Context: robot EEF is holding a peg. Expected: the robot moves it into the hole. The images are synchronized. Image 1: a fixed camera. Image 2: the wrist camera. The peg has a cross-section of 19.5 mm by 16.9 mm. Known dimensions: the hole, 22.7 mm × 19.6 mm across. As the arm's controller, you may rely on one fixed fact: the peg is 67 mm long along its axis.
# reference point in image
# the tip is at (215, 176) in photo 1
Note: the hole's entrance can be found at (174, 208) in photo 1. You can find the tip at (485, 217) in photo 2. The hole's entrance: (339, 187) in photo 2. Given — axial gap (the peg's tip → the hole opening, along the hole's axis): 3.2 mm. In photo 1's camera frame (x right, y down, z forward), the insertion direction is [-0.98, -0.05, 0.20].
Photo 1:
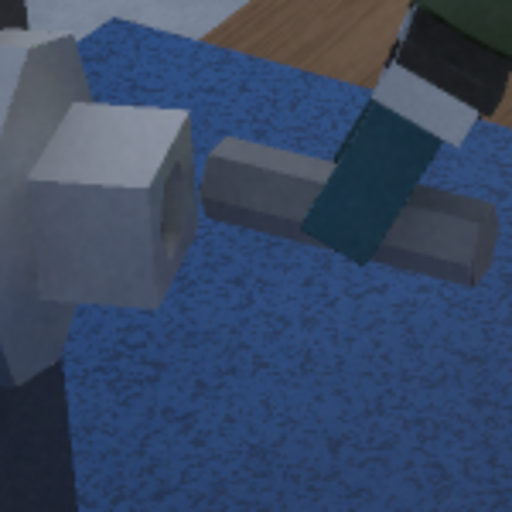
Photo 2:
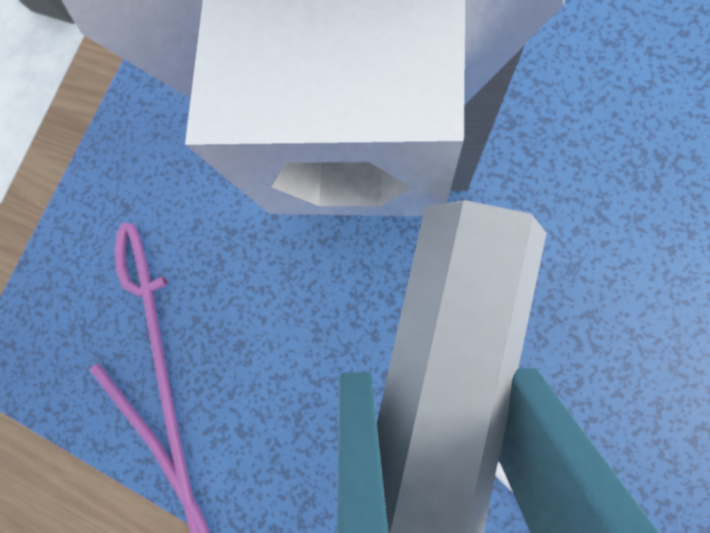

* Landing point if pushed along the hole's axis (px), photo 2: (485, 198)

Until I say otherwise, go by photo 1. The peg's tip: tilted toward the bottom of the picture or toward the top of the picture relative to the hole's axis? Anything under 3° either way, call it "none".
Up

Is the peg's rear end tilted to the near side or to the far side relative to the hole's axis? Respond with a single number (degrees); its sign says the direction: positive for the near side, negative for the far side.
+7

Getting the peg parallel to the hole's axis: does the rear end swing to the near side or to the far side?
Far side
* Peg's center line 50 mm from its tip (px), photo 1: (414, 227)
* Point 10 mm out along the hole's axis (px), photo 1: (217, 212)
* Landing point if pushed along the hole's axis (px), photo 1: (202, 175)
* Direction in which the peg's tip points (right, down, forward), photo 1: [-0.92, -0.20, 0.33]
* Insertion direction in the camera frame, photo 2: [0.05, -0.99, 0.15]

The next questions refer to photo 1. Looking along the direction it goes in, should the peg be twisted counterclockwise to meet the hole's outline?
Yes.

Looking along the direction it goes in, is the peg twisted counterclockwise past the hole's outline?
No.
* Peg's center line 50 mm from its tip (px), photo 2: (417, 528)
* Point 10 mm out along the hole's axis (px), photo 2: (336, 249)

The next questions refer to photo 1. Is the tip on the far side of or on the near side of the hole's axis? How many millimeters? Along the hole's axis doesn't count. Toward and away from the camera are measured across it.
Far side, 22.3 mm

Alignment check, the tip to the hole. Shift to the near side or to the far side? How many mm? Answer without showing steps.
Near side, 22.3 mm

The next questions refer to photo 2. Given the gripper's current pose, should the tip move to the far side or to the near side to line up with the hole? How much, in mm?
Near side, 5.0 mm

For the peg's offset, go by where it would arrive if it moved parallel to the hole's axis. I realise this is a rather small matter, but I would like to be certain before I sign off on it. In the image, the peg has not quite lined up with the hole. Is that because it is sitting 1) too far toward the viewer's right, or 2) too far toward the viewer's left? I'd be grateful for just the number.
1
